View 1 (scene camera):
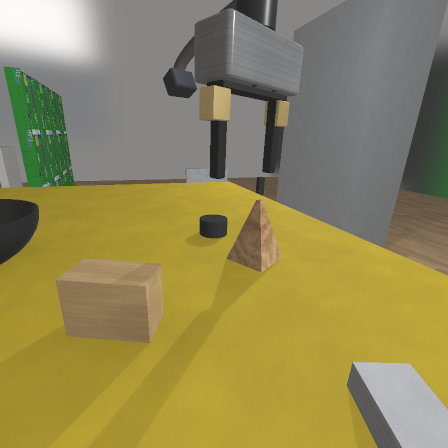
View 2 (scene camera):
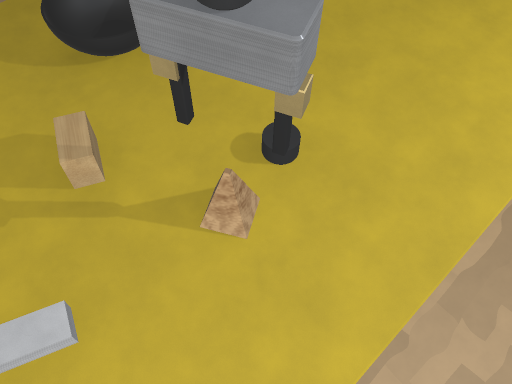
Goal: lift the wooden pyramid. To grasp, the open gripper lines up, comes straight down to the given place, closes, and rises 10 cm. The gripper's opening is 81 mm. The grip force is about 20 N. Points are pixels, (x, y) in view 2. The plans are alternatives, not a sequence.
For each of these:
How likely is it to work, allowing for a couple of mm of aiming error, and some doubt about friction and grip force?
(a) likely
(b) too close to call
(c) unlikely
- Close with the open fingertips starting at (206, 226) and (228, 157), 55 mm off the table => a
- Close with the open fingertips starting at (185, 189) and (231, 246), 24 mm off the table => c
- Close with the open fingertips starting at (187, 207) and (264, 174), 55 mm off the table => b
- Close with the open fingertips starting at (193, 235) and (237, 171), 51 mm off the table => a
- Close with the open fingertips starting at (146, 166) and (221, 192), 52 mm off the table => c
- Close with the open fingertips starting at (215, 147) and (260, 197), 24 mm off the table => c
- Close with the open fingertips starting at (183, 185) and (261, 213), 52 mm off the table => c
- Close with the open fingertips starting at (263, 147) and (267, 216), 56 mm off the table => c
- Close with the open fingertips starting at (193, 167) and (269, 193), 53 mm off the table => a
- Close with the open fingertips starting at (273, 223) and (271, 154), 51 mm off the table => c
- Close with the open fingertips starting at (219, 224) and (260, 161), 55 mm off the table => c
